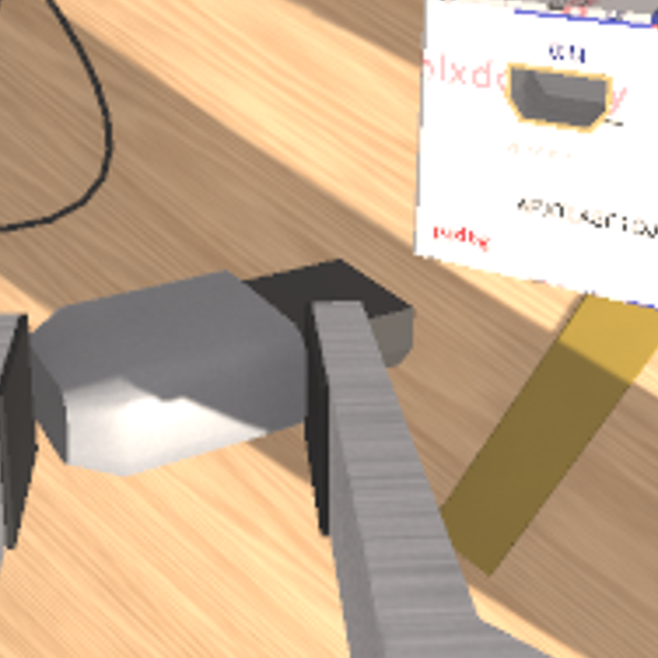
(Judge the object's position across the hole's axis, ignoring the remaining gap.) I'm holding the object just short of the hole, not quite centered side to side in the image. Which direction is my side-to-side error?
Leftward.
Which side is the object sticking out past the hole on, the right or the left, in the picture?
left
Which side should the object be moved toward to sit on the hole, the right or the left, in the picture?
right
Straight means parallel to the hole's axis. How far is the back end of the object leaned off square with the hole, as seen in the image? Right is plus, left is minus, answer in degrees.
-33°
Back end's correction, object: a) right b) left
a
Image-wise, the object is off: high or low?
Low
